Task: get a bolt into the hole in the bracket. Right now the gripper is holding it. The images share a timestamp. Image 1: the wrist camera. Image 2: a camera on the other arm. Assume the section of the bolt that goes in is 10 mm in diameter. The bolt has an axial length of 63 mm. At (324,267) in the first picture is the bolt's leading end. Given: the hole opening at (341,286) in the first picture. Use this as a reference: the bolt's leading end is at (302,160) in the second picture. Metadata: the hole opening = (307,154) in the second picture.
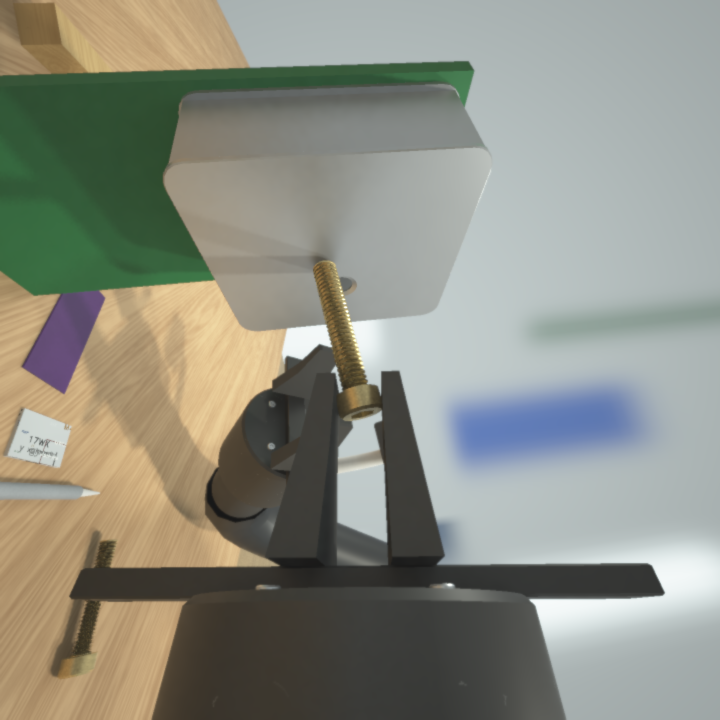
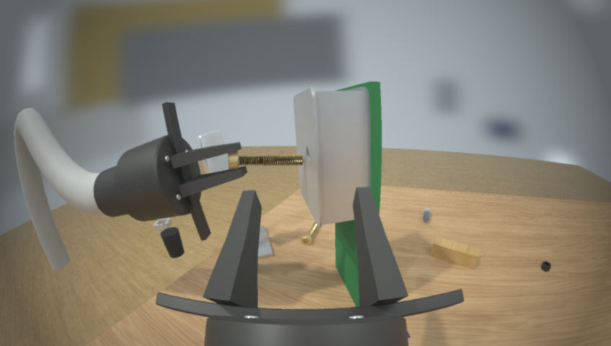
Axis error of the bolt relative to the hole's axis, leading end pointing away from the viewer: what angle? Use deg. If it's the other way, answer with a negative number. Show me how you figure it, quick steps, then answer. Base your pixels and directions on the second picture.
If it were straight, the bolt would be seen about 81° from end-on
It's seen about 75° from end-on
Its tail end leans 81 - 75 = 6° toward the viewer, so its leading end points away from the viewer
=> 6
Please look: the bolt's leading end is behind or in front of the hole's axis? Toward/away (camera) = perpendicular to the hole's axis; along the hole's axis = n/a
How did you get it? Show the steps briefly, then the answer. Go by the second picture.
The second picture: leading end at (302,160), hole at (307,154)
The first picture: leading end at (324,267), hole at (341,286)
Let g be the gap along the axis, d the offset away from the second picture's camera, and s the offset downward in the second picture
s ≈ 3.8 mm
In the second picture it looks 4.7 mm out along the axis: 0.98 g + 0.18 d = 4.7
In the first picture it looks -8.4 mm out along the axis: 0.77 g - 0.64 d + 0.09 s = -8.4
Solving: g = 1.9 mm, d = 15.9 mm
=> behind
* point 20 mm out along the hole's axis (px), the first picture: (346,322)
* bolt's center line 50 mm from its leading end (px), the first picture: (353,378)
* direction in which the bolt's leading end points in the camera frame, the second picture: [0.96, -0.03, 0.27]
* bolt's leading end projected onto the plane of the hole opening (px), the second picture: (304,159)
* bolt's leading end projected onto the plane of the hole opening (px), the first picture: (323,264)
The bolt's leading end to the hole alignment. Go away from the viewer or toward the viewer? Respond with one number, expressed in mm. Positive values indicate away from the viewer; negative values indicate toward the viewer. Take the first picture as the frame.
15.1
